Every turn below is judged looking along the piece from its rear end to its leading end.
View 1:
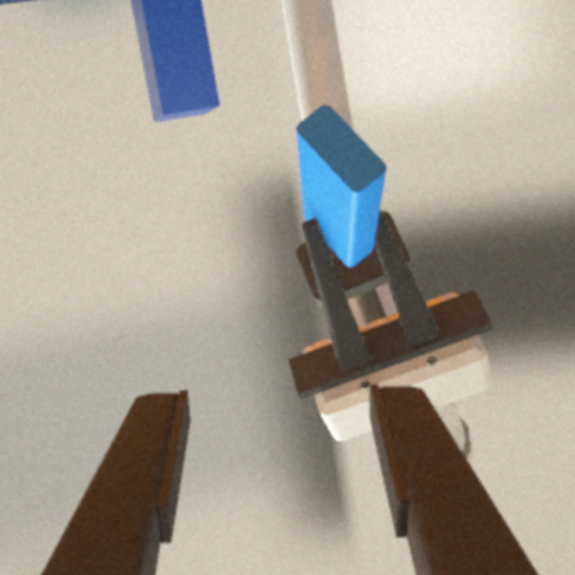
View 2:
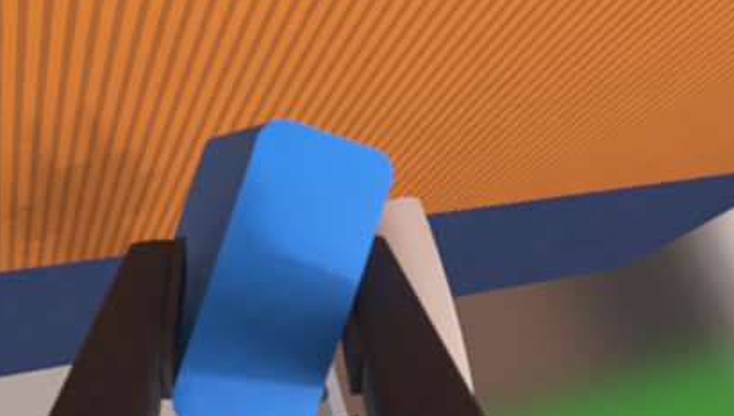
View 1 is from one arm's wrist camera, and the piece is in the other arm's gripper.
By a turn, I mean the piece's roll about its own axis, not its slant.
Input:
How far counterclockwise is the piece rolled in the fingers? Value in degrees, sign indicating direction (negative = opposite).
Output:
-20
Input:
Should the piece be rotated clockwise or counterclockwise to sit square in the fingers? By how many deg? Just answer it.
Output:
counterclockwise, 20 degrees
